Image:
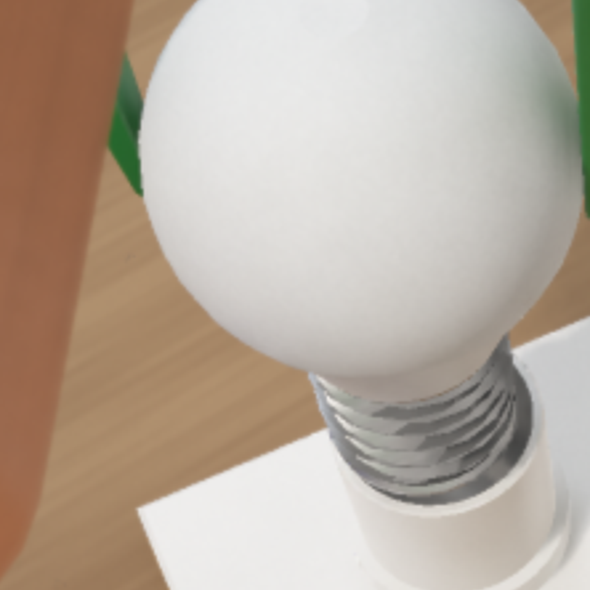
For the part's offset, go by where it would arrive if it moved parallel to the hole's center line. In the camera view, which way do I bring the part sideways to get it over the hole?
To the right

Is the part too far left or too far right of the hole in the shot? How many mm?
Left, 1.5 mm

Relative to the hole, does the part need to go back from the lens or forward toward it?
Back from the lens, 2.2 mm.

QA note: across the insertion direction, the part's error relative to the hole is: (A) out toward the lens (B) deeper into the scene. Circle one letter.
A
